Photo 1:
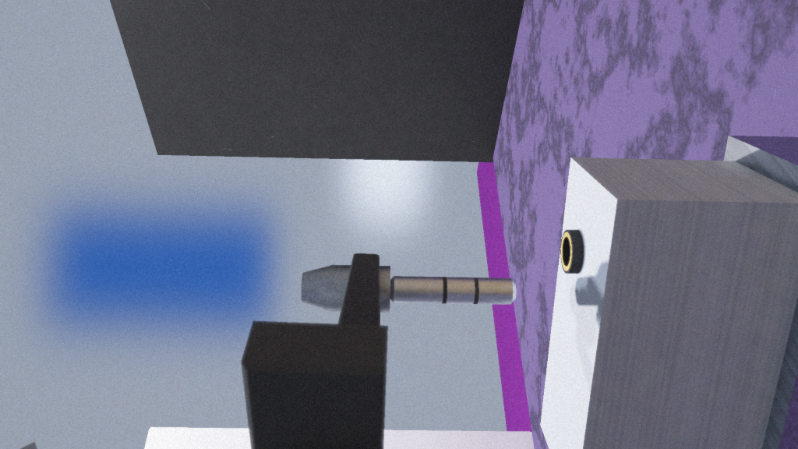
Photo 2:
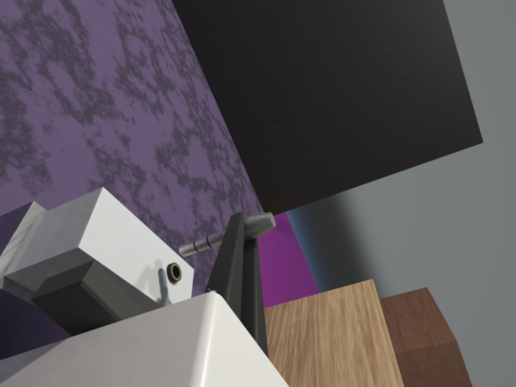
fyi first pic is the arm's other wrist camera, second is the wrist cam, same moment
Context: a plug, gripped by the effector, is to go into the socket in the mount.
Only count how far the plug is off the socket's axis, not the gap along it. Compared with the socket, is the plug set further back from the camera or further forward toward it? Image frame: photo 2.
Further forward

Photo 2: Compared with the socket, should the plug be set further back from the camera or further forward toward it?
Further back

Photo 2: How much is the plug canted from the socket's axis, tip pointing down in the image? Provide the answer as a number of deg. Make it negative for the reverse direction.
0

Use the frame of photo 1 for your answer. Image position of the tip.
[514, 291]

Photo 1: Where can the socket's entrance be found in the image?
[566, 251]

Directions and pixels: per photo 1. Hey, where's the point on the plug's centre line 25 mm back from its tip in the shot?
[410, 289]

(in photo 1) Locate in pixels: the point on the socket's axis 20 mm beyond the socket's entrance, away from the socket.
[480, 249]

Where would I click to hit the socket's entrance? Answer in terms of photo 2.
[176, 271]

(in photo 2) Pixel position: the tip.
[181, 251]

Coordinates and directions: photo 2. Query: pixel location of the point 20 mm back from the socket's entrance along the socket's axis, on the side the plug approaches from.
[208, 261]

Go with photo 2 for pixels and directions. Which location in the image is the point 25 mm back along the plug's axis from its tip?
[224, 236]

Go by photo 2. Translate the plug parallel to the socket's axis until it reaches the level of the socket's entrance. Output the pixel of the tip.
[163, 257]

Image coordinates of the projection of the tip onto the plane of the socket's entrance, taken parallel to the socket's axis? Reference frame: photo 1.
[558, 292]

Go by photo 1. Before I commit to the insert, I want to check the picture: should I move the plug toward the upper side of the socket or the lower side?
Move it toward the upper side in the picture.

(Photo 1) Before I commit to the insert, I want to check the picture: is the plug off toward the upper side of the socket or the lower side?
It's off toward the lower side in the picture.
